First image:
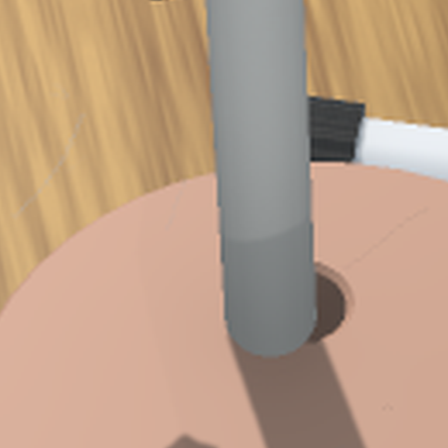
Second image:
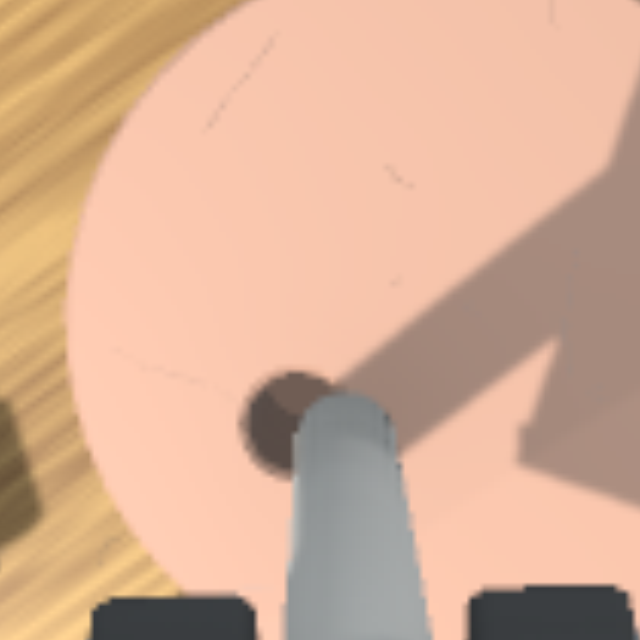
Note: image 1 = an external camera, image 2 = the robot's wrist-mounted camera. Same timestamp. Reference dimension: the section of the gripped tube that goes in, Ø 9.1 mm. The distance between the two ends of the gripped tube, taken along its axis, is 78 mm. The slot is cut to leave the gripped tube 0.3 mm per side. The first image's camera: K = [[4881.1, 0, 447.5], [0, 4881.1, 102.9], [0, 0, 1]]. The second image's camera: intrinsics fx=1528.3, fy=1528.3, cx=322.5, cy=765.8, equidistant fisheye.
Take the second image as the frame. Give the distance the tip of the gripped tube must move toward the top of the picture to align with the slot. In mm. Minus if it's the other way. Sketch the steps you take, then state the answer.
Tip at (346, 437), slot at (298, 424)
Gap along the axis ≈ 0.5 mm
Pushed straight in, it lands at (346, 437)
Its miss has a component of 12.8 px toward the bottom of the picture
Scale that way ≈ 10.61 px/mm
Offset = 12.8 / 10.61 = 1.2 mm
Answer: +1.2
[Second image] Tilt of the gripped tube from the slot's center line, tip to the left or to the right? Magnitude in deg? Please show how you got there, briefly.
Tip at (346, 437)
30 mm back along its center line: (351, 535)
If it were straight, that would be at (345, 507)
The difference has a component of 6.3 px to the right
At about 13.63 px/mm, that's 6.3 / 13.63 = 0.5 mm
Its back end leans asin(0.5 / 30) = 1° that way, so its tip points to the left
Answer: Left, 1°
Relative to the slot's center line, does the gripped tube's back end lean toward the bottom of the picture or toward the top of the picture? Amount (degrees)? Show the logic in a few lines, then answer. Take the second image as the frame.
Tip at (346, 437)
30 mm back along its center line: (351, 535)
If it were straight, that would be at (345, 507)
The difference has a component of 28.9 px toward the bottom of the picture
At about 13.23 px/mm, that's 28.9 / 13.23 = 2.2 mm
Its back end leans asin(2.2 / 30) = 4° that way, so its tip points toward the top of the picture
Answer: Down, 4°
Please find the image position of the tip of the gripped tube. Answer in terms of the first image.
(271, 325)
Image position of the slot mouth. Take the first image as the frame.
(299, 301)
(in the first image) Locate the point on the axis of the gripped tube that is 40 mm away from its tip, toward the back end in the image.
(256, 45)
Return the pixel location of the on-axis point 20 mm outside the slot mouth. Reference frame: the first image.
(308, 168)
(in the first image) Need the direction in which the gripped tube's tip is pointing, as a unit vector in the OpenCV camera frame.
[0.01, 0.68, 0.73]
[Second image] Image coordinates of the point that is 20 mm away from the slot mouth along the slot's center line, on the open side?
(290, 464)
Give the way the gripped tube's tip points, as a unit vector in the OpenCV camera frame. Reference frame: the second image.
[0.00, -0.44, 0.90]
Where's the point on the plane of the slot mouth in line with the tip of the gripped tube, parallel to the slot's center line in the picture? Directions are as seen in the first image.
(270, 328)
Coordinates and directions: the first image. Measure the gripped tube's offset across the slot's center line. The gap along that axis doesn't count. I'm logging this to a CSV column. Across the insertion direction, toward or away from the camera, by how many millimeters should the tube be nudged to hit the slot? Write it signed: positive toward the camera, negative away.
-3.7
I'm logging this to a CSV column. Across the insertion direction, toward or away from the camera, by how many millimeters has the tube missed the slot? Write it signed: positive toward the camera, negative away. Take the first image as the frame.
3.7
